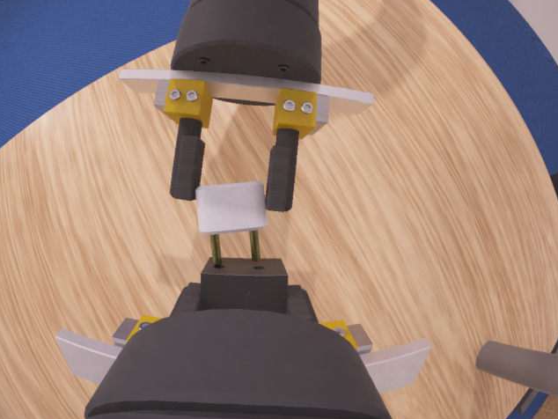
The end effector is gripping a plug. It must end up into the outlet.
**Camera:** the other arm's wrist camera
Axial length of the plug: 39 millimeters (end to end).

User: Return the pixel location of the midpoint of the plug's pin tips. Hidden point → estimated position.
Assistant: [237, 262]
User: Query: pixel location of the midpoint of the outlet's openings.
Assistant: [238, 267]
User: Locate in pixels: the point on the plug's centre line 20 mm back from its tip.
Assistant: [232, 223]
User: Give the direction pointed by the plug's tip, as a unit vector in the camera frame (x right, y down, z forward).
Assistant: [0.10, 0.99, -0.10]
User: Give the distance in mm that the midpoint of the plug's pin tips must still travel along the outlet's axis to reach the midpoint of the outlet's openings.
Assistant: 1.4 mm
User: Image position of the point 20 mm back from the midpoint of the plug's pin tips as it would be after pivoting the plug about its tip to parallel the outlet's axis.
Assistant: [237, 222]
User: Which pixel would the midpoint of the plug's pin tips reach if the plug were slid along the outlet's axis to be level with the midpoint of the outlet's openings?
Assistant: [237, 265]
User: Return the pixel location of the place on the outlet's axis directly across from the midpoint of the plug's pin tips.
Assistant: [239, 264]
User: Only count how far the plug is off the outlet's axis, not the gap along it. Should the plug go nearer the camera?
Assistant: Yes
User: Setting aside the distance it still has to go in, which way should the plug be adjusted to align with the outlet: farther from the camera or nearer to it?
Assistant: Nearer
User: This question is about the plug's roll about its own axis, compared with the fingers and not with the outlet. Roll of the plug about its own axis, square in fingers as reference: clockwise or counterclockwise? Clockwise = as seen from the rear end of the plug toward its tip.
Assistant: Counterclockwise
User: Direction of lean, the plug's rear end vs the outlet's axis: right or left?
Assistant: Left
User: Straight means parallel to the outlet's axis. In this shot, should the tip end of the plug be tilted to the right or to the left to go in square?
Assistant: It should be tilted to the left.
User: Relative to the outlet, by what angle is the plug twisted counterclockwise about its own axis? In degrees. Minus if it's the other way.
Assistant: 5
